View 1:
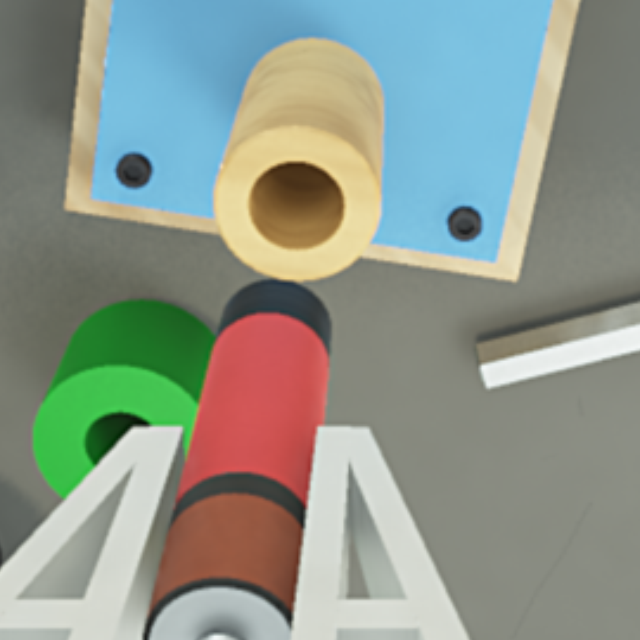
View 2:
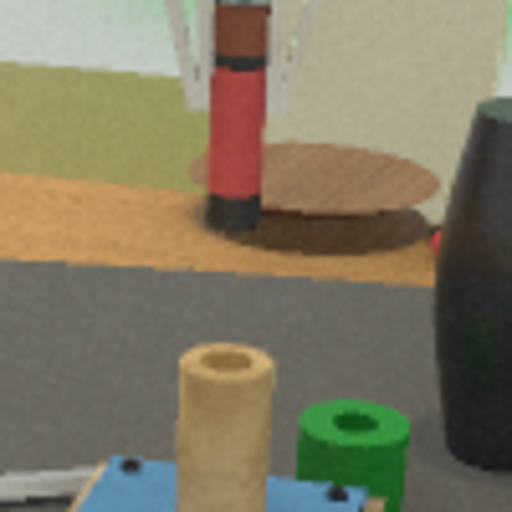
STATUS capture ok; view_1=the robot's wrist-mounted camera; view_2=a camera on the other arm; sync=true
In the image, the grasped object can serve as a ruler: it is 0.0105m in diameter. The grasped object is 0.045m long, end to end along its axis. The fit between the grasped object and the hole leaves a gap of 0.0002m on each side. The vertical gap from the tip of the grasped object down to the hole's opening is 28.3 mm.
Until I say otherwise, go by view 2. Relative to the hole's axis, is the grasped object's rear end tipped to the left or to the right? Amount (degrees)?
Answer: 0.1 degrees left

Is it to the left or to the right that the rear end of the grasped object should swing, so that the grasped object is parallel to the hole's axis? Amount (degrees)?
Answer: 0.1 degrees right
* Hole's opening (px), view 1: [296, 206]
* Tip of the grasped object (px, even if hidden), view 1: [276, 327]
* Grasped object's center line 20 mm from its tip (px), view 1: [256, 445]
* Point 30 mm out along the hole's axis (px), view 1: [274, 335]
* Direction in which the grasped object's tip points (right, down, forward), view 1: [0.00, -0.34, 0.94]
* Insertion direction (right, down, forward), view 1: [0.00, -0.34, 0.94]
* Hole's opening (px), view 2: [226, 360]
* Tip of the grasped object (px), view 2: [232, 225]
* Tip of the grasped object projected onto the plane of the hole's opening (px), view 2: [226, 360]
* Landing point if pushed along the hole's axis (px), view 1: [296, 206]
